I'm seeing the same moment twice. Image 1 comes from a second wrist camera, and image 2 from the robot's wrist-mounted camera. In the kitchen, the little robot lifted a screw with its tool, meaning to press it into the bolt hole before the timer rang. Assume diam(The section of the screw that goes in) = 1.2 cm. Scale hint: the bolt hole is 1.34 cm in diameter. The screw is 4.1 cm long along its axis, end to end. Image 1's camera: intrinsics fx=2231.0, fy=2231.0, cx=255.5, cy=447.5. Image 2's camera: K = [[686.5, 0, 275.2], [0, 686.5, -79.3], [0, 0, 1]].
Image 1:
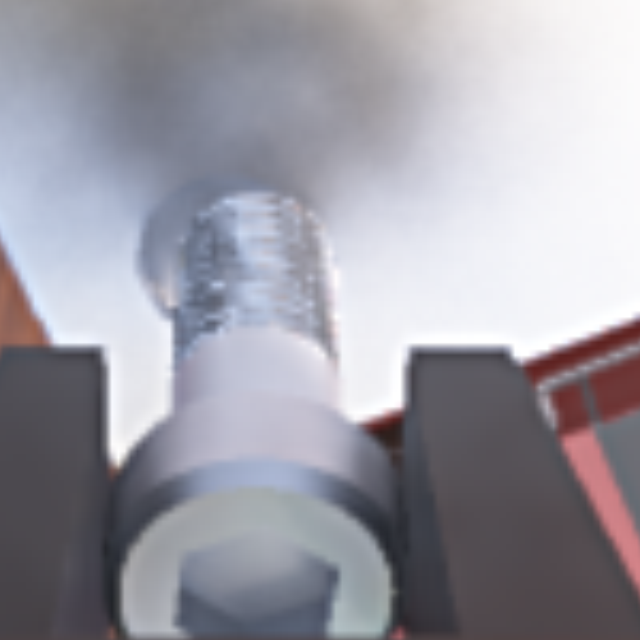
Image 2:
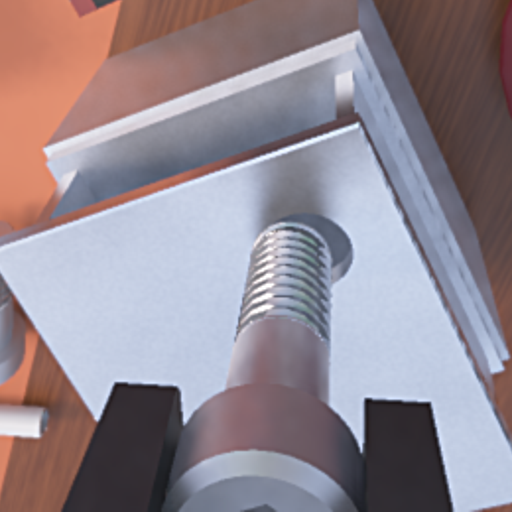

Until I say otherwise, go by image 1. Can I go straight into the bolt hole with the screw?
Not yet. Tilt the screw's rear end 7° toward the camera, pivoting on its leading end. Move the screw 2.2 mm left. Then guide it straight in.
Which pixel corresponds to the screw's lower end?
[256, 260]
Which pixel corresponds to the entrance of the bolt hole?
[226, 260]
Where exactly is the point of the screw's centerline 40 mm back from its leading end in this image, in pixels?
[256, 591]
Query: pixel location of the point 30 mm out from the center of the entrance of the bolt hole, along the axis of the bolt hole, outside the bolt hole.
[220, 441]
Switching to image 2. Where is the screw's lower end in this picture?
[291, 257]
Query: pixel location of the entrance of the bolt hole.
[307, 251]
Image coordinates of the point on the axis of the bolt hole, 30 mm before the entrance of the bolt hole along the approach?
[294, 465]
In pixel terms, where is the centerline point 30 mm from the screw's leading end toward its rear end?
[272, 444]
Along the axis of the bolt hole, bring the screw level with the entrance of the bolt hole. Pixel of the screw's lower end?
[292, 252]
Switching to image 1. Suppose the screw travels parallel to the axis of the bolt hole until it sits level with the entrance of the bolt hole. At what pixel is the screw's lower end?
[256, 256]
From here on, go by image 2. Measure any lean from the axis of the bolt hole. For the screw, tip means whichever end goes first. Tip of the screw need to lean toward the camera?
Yes
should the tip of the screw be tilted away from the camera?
no
